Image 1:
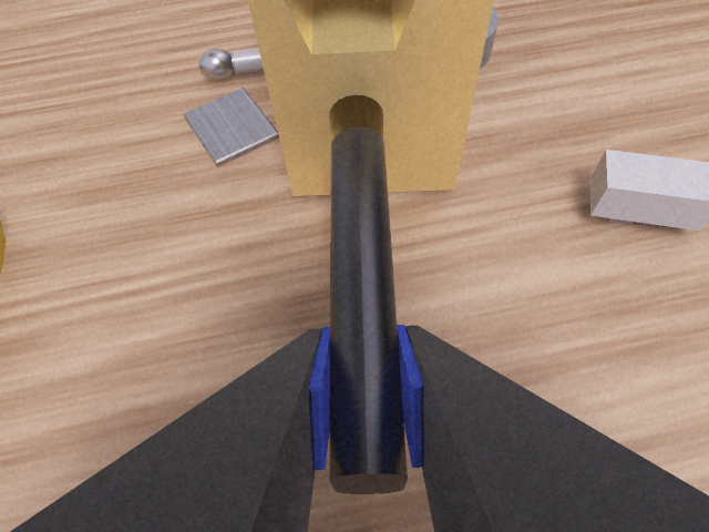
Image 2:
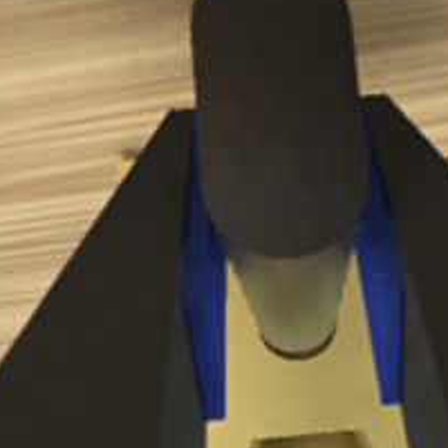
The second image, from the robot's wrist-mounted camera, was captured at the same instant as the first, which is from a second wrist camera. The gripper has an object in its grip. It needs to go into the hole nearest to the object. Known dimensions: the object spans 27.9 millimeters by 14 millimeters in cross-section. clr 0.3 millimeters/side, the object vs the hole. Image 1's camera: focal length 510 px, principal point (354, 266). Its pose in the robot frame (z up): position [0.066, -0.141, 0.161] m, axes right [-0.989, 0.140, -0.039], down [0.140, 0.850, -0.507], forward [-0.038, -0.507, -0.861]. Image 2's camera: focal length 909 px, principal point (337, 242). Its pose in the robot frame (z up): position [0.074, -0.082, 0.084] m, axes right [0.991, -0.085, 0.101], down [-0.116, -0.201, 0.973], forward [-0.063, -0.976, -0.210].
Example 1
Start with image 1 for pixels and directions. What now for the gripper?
It's lined up and straight, so guide it straight in.

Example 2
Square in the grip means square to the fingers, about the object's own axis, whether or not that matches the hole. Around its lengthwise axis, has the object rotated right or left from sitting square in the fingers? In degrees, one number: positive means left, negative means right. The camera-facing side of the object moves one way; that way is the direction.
1
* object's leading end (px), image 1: (358, 165)
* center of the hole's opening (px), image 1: (357, 135)
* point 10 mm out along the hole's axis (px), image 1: (358, 162)
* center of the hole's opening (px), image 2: (293, 283)
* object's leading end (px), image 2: (292, 270)
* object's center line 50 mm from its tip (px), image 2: (285, 193)
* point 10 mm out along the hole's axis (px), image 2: (293, 273)
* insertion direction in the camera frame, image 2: [-0.03, 0.21, 0.98]
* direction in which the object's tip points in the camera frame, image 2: [-0.03, 0.21, 0.98]
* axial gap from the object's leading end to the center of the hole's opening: 0.011 m
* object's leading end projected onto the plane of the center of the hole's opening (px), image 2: (293, 281)
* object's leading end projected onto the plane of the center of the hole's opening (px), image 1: (357, 135)

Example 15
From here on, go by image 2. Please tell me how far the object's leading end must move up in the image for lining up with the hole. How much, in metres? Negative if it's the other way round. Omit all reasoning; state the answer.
0.000

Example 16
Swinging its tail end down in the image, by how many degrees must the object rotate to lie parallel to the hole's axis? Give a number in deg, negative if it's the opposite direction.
0
